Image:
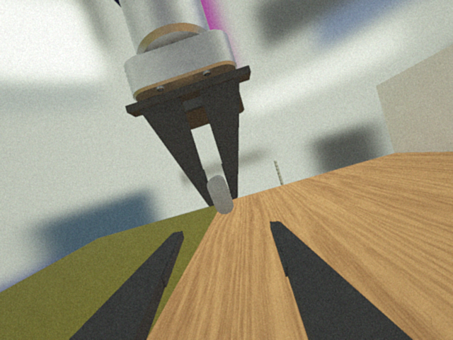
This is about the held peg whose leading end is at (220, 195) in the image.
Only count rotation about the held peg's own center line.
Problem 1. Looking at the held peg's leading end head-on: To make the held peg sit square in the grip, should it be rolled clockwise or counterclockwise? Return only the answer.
clockwise
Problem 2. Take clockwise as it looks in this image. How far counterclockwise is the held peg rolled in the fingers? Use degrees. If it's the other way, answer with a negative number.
5
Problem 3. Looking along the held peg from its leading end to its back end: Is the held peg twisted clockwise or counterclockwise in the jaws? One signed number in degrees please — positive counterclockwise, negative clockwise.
5
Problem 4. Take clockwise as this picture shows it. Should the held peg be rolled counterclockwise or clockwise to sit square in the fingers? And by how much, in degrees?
5° clockwise
